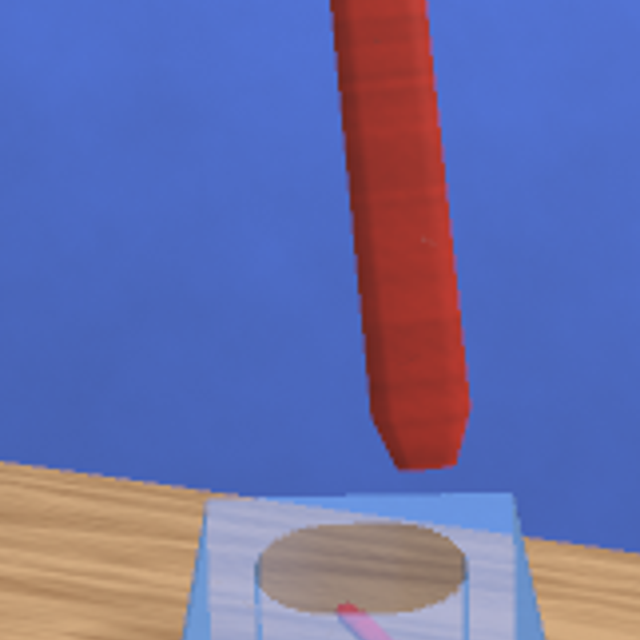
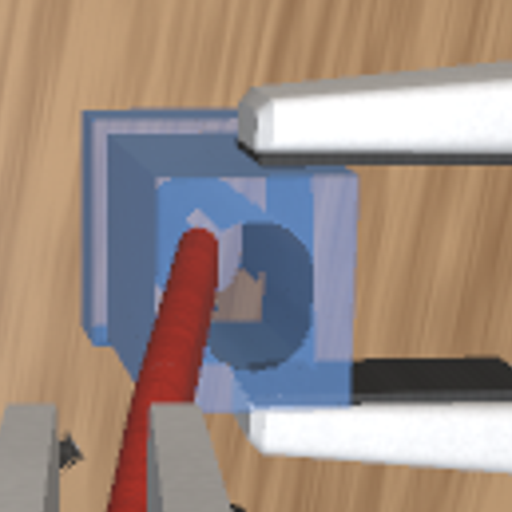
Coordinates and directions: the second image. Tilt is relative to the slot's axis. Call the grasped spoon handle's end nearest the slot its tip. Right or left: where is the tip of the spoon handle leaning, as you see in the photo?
right
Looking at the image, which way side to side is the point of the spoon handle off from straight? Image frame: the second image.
Right
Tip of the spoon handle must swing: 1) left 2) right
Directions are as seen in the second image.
1
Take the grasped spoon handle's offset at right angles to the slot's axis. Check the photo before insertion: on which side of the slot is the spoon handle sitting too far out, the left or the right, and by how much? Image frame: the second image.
The left, 6.8 mm
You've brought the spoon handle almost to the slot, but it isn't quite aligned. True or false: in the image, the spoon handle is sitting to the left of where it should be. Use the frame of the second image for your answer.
True
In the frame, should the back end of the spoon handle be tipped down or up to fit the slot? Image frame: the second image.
up
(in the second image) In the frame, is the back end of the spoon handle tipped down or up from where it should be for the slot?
down
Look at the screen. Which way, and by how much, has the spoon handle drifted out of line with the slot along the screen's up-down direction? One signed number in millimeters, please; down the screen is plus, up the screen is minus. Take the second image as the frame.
-5.4 mm
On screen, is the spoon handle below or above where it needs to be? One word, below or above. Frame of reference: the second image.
above
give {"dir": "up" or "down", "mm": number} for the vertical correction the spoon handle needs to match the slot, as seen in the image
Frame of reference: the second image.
{"dir": "down", "mm": 5.4}
